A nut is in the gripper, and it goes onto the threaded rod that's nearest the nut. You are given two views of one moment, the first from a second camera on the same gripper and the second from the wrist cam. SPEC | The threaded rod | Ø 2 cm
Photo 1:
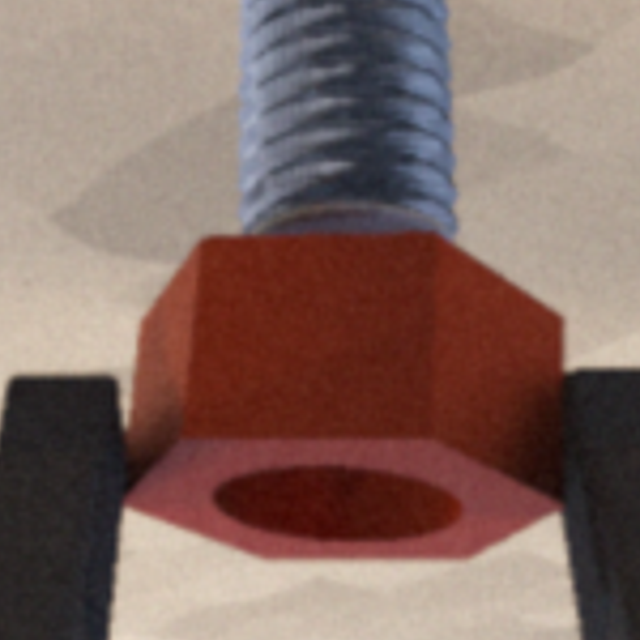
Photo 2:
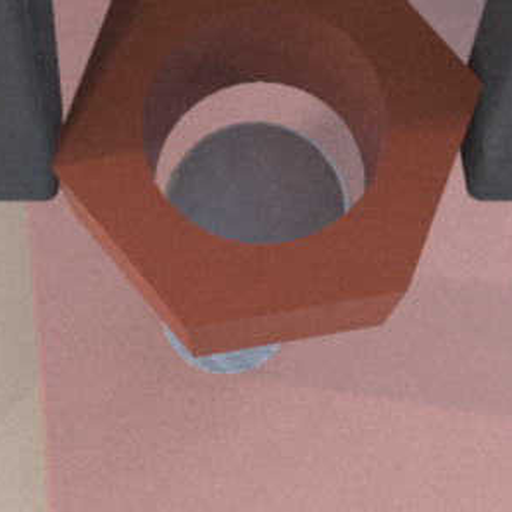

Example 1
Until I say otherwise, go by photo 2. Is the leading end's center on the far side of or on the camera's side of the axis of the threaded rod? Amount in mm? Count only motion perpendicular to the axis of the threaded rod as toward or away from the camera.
far side, 1.0 mm
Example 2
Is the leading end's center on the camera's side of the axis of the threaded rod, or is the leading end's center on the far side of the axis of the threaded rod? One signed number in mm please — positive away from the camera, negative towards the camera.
1.0
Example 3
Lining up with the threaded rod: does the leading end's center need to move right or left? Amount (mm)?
right, 0.6 mm
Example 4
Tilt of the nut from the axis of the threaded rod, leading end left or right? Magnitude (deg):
right, 4°
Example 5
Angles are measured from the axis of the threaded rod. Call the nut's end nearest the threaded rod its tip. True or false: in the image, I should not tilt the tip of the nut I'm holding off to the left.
False
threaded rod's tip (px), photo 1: [349, 263]
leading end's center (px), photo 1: [347, 316]
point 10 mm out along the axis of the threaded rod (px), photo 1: [351, 369]
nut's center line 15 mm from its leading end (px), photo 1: [338, 483]
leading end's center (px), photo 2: [259, 183]
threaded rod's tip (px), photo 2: [257, 209]
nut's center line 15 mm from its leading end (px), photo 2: [262, 131]
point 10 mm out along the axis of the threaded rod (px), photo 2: [266, 181]
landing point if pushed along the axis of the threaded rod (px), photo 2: [254, 199]
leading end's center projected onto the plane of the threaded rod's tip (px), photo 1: [346, 258]
